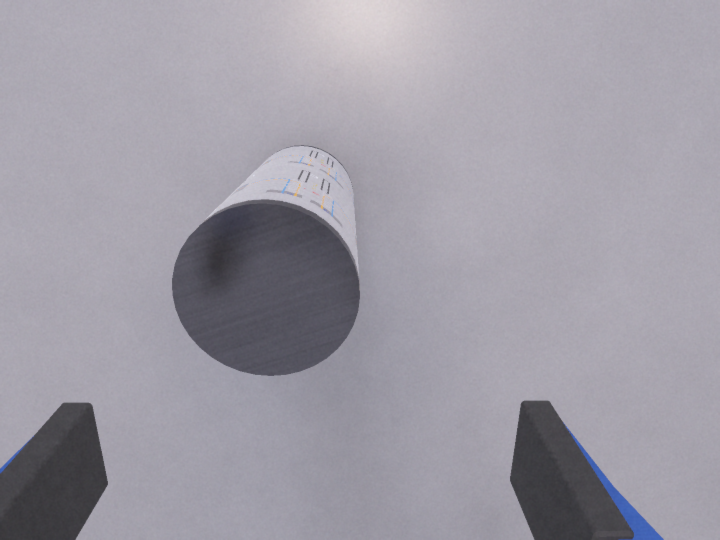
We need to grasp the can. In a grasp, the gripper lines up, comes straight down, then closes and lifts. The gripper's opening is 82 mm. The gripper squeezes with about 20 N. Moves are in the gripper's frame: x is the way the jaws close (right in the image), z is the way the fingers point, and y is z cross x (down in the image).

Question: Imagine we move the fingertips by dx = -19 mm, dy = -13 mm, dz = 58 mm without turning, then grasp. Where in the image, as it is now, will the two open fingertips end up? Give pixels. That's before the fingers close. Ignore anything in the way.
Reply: [119, 277] and [397, 278]

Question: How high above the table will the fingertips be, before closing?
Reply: 126 mm

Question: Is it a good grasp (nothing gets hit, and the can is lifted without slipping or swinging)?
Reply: Yes.

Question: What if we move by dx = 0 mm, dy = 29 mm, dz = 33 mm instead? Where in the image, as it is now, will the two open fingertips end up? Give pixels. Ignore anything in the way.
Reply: [172, 452] and [465, 450]

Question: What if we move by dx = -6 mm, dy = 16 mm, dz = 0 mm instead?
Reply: [84, 508] and [476, 504]

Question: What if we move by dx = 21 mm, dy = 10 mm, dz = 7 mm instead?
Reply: [220, 460] and [592, 457]
